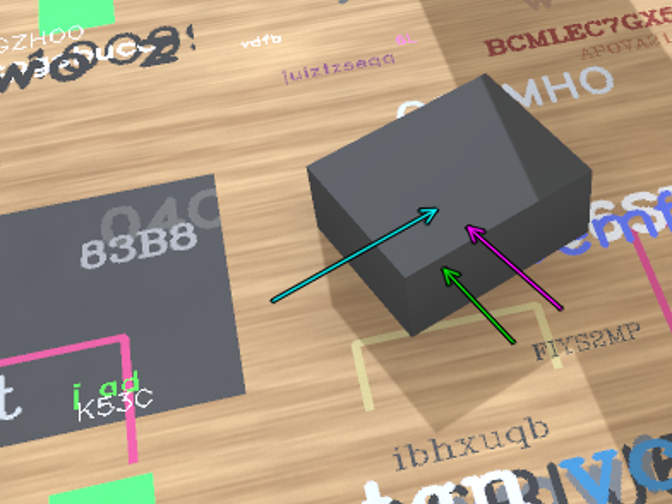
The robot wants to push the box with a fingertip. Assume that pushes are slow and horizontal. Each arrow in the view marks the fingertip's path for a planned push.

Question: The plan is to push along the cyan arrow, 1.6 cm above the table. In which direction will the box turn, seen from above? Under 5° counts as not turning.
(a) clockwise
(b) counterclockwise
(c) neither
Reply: c

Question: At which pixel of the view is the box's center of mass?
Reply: (450, 199)

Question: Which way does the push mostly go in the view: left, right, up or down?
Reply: right

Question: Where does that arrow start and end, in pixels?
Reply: From (272, 300) to (435, 209)
